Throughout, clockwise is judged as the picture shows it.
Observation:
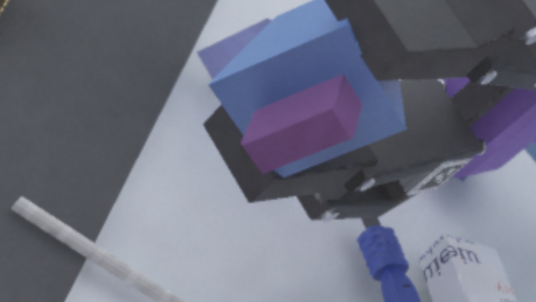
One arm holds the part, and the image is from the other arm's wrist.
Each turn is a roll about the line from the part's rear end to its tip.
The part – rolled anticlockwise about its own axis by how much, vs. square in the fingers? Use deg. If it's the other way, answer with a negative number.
-22
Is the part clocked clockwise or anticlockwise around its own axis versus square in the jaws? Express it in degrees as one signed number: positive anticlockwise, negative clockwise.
-22
